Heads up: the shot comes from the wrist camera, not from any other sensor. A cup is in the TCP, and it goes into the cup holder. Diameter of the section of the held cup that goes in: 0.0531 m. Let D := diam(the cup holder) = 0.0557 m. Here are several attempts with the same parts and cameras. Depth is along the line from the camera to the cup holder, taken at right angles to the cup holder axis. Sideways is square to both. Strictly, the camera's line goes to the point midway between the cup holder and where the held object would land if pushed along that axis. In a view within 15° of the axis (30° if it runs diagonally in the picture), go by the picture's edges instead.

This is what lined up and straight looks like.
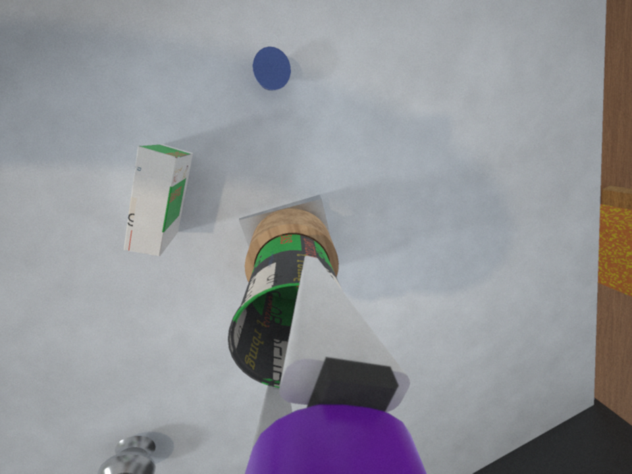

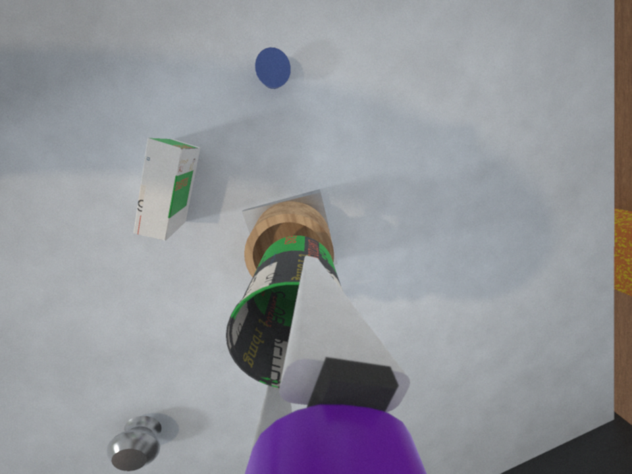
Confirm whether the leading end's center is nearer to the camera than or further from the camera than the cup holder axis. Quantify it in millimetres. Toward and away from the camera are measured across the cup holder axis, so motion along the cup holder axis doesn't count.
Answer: further, 4.1 mm
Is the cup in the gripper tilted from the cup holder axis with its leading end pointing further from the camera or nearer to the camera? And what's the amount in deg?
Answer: 0.0 degrees
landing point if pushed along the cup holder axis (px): (297, 262)

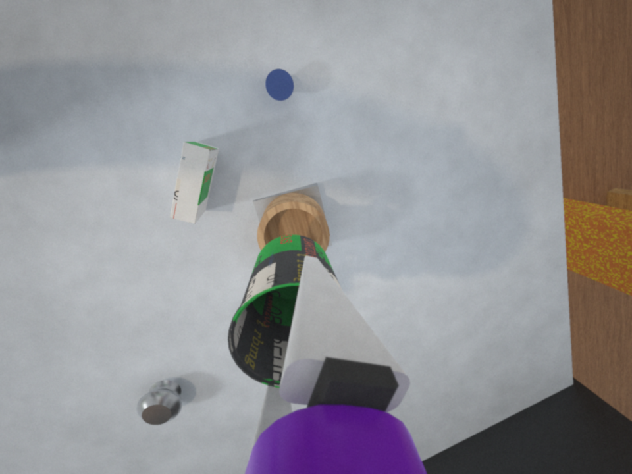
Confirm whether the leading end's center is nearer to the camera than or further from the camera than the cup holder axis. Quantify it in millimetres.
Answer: 0.0 mm
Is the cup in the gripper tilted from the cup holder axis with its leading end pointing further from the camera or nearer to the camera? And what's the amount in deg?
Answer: nearer, 0.5 degrees
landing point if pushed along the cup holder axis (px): (293, 237)

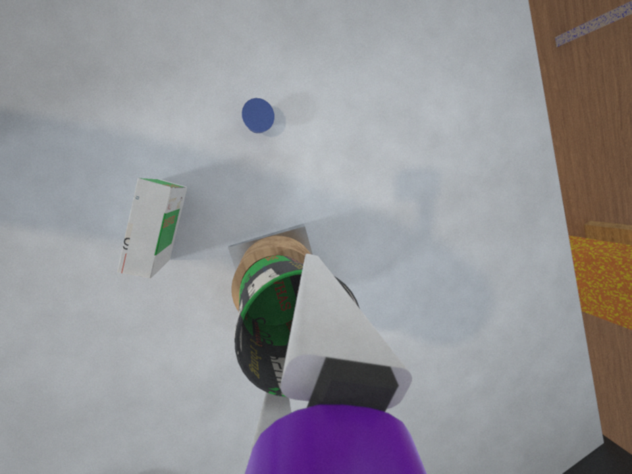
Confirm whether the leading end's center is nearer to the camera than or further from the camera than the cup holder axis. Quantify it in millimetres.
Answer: nearer, 2.8 mm
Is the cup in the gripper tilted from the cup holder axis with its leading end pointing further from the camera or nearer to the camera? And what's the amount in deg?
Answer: further, 7.3 degrees
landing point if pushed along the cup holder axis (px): (277, 286)

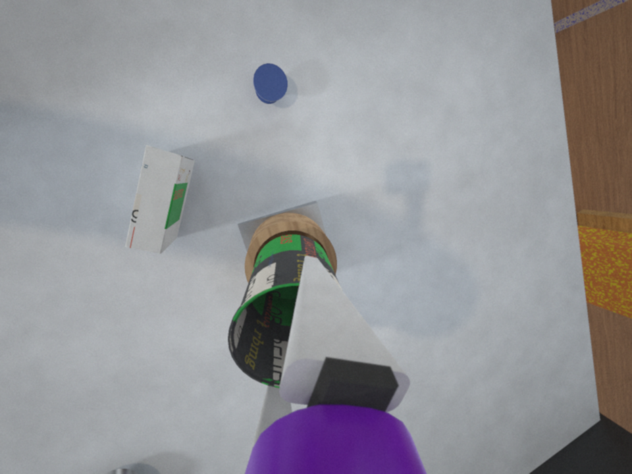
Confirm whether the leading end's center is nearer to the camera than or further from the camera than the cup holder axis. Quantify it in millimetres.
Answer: 0.0 mm
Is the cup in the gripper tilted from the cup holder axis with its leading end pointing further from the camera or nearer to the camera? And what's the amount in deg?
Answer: nearer, 6.8 degrees
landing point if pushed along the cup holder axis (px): (292, 266)

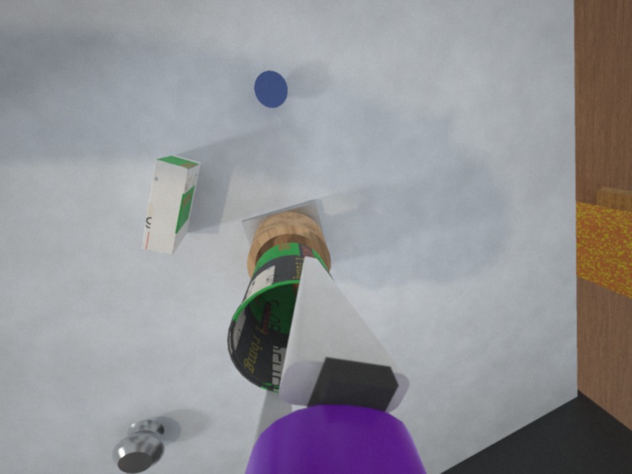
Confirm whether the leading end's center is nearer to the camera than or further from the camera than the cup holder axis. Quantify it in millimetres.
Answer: nearer, 2.7 mm
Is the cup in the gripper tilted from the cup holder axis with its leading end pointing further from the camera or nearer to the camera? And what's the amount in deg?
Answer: further, 5.3 degrees
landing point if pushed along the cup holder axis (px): (290, 262)

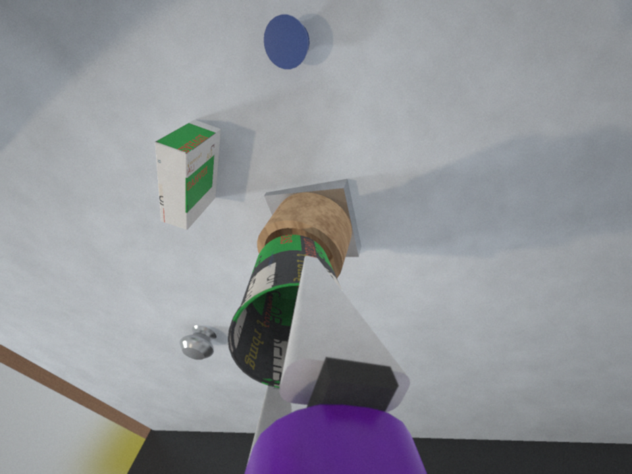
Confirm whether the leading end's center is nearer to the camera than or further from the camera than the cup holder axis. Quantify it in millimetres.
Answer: nearer, 0.3 mm
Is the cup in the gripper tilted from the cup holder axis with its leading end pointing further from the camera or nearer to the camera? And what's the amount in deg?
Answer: further, 25.4 degrees
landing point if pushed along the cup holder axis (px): (298, 256)

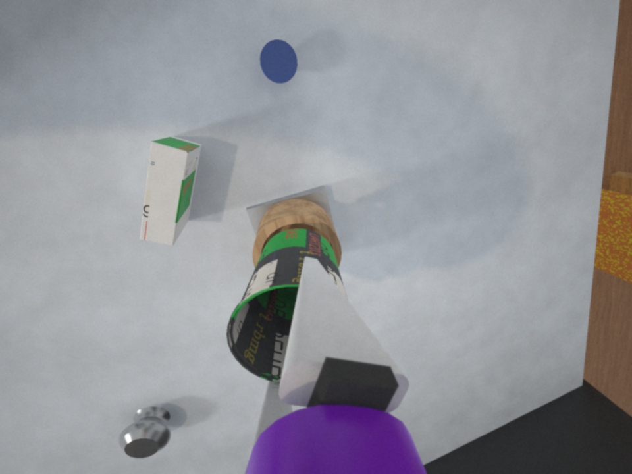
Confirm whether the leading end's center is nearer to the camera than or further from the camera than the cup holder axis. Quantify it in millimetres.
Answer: nearer, 3.1 mm
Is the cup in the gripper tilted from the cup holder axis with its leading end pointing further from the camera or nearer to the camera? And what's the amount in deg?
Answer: further, 0.4 degrees
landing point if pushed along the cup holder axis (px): (297, 253)
